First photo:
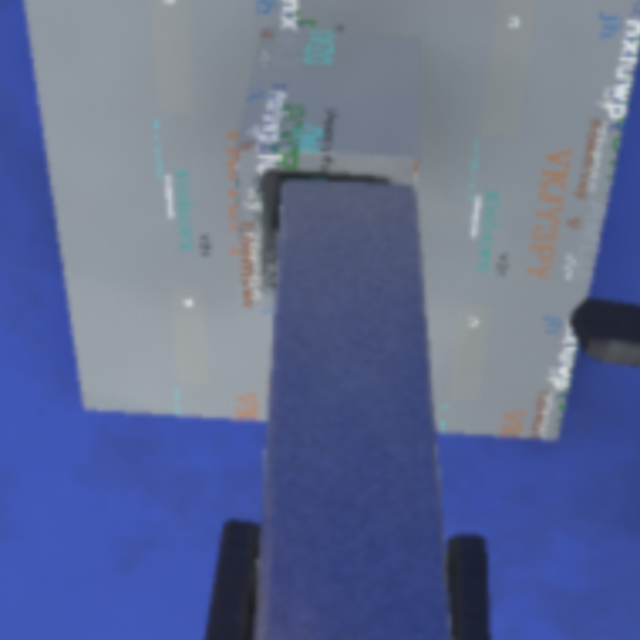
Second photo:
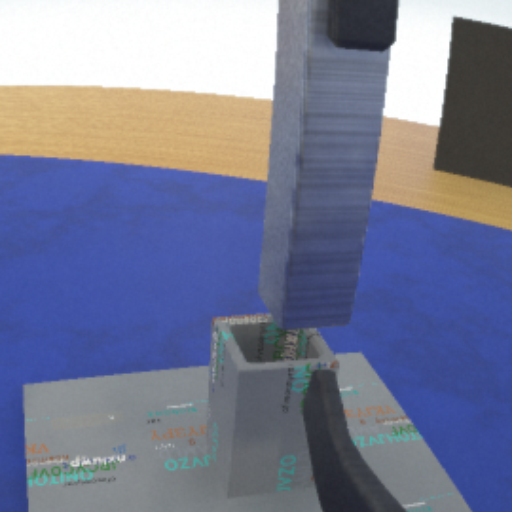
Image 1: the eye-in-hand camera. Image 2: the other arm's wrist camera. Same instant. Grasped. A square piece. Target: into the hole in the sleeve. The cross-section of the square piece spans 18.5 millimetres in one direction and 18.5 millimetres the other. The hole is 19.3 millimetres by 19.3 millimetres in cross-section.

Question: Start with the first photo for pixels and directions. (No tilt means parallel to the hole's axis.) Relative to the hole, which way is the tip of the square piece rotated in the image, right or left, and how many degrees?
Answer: Left, 3 degrees
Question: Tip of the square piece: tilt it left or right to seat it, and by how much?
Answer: Right by 3°
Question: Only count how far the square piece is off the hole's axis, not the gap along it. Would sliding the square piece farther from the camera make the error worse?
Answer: No
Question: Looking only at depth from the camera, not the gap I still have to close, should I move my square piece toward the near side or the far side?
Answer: Toward the far side.
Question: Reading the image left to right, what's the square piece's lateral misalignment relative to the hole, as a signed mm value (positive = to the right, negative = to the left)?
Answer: +3 mm
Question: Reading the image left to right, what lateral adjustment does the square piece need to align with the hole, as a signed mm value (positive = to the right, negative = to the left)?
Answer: -3 mm
